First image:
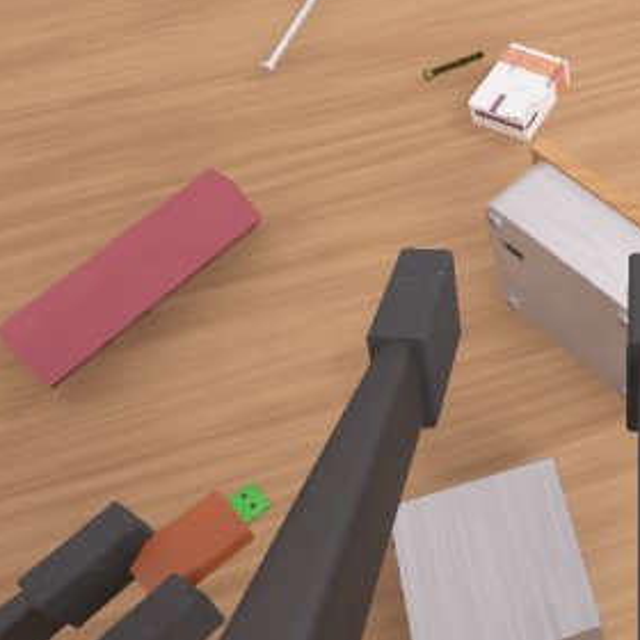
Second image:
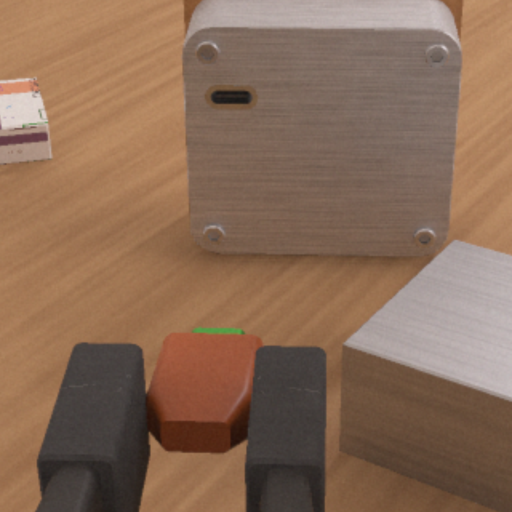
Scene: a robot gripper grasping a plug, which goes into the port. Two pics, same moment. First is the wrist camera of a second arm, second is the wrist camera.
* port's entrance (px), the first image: [512, 250]
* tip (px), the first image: [261, 493]
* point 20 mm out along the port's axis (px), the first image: [460, 295]
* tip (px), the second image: [218, 334]
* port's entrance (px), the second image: [231, 97]
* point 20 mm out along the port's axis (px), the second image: [224, 135]
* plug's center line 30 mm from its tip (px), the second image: [196, 434]
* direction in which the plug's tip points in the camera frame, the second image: [0.04, -0.41, 0.91]
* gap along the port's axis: 88.7 mm
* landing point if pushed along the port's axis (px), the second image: [250, 107]
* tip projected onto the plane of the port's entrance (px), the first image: [523, 262]

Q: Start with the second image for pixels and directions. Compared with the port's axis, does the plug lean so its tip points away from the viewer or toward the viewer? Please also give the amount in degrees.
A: away, 7°

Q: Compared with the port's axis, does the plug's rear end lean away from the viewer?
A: no

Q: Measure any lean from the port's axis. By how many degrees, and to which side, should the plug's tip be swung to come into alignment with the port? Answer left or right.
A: 2 degrees, left

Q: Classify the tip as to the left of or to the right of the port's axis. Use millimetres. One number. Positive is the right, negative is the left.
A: 4.4

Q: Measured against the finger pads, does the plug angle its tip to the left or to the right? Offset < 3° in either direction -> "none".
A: none

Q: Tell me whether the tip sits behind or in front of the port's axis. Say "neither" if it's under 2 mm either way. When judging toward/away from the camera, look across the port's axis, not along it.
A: neither
